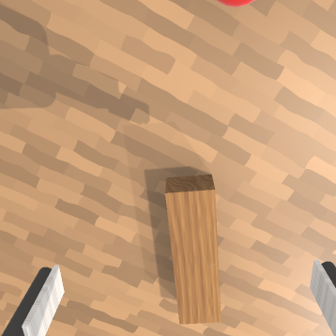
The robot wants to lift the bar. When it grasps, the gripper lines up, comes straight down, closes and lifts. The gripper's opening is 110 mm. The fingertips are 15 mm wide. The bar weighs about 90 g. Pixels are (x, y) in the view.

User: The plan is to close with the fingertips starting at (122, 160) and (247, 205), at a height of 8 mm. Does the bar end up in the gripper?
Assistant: No.
